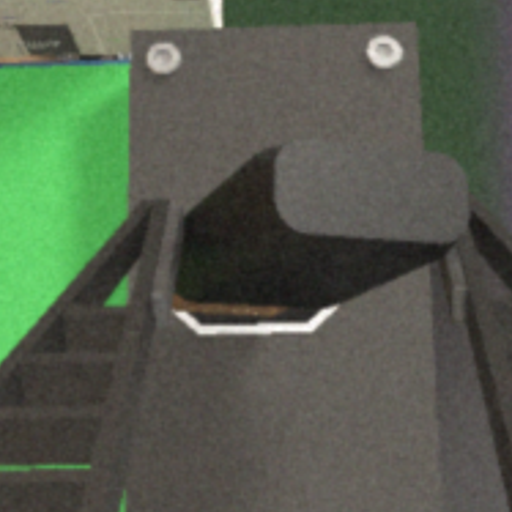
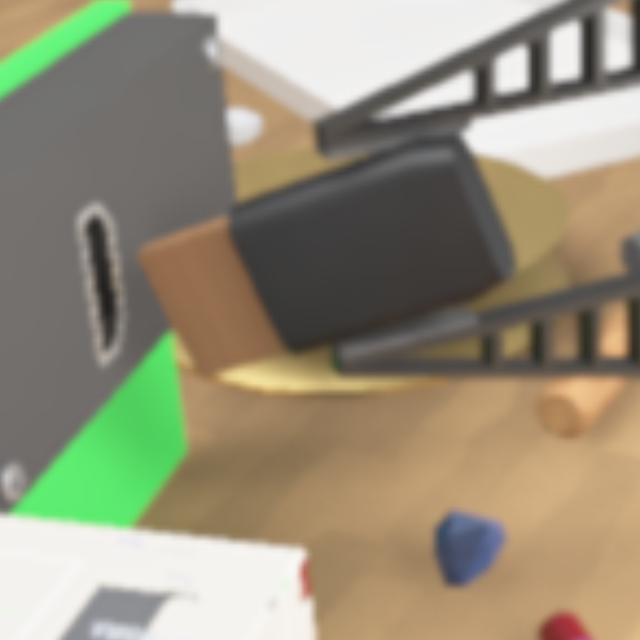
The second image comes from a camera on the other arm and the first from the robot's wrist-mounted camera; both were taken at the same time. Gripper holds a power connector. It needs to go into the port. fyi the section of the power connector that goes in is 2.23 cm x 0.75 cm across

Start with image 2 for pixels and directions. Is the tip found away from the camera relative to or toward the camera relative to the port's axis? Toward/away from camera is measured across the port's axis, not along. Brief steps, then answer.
Tip at (176, 309), port at (103, 281)
Gap along the axis ≈ 11.6 mm
Pushed straight in, it lands at (109, 304)
Its miss has a component of 7.0 px away from the camera
Scale that way ≈ 2.72 px/mm
Offset = 7.0 / 2.72 = 2.6 mm
Answer: away
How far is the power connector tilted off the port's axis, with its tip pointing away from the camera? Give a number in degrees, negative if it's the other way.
+9
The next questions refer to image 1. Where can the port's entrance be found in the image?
(254, 298)
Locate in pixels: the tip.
(220, 287)
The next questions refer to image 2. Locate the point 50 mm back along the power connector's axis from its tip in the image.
(462, 214)
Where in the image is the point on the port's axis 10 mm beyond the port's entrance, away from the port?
(162, 285)
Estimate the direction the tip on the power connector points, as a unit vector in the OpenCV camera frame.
[-0.88, 0.25, 0.40]
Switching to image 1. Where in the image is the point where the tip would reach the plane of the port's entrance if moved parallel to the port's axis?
(225, 303)
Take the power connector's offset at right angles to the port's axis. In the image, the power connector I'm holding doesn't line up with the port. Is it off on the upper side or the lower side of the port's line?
lower
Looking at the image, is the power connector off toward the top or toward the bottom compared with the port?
It's off toward the bottom of the image.
